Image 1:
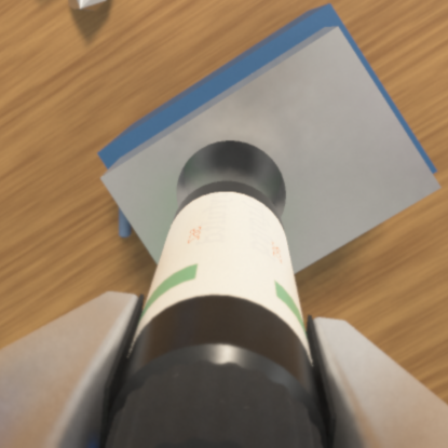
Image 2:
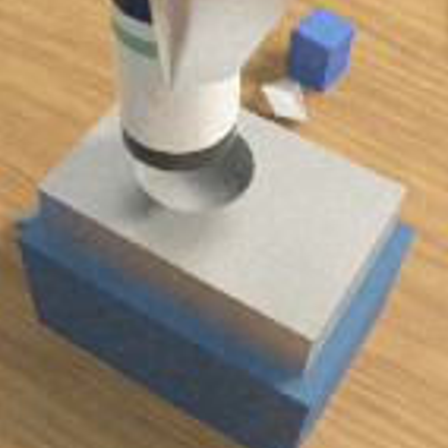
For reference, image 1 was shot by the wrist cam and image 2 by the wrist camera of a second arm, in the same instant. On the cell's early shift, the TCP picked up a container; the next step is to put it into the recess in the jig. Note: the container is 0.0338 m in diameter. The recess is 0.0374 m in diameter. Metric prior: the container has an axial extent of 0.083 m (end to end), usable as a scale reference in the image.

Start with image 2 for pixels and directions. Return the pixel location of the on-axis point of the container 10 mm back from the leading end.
x=178, y=108
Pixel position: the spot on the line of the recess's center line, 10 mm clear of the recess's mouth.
x=195, y=141
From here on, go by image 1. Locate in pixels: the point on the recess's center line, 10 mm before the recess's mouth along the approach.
x=229, y=205
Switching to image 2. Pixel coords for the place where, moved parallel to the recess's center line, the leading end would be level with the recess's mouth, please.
x=177, y=167
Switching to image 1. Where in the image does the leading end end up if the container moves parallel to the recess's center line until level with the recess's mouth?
x=229, y=210
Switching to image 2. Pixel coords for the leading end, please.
x=178, y=130
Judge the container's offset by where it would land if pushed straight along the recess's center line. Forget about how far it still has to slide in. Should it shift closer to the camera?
No
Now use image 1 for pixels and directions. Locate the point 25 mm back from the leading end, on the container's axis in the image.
x=224, y=280
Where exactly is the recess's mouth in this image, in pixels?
x=230, y=194
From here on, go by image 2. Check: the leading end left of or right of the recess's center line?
Left
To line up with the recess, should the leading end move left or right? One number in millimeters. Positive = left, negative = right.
-5
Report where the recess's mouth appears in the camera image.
x=194, y=163
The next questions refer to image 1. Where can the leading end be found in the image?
x=227, y=232
